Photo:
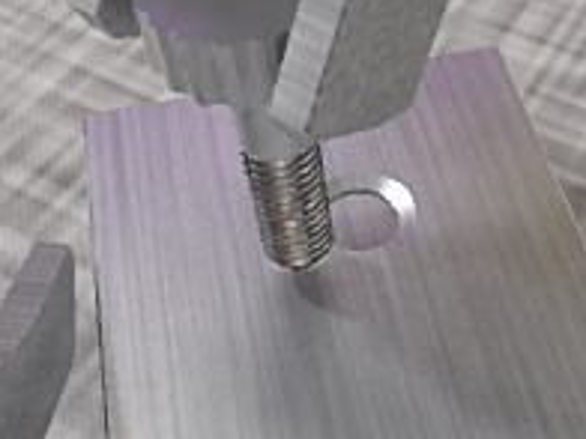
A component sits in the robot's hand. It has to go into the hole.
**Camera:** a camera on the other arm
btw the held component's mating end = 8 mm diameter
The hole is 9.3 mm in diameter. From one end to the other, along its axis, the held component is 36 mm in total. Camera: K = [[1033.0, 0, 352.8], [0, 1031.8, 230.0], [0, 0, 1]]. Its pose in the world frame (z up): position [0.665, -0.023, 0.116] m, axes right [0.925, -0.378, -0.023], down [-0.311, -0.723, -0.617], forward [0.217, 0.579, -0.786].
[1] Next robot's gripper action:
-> Swing the component's tail end 3.1° to the right, pivoting on its bottom. Shift the component 7 mm to the right and 7 mm further from the camera. Then guide it straight in.
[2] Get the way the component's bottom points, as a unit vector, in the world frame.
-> [0.04, -0.04, -1.00]
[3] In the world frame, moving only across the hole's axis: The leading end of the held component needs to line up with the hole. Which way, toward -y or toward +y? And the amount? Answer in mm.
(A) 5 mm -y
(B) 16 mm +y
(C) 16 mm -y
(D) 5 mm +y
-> D
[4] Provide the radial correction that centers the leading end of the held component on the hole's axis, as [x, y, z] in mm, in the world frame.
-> [9.0, 4.7, 0.0]
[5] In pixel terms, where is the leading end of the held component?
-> (299, 245)
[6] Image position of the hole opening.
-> (359, 214)
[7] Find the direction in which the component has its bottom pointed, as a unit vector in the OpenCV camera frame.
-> [0.08, 0.63, 0.77]
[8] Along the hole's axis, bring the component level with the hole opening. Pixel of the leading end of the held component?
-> (301, 269)
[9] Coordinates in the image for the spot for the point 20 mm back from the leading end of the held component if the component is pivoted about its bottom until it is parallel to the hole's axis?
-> (285, 114)
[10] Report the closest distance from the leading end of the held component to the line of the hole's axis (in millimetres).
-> 10
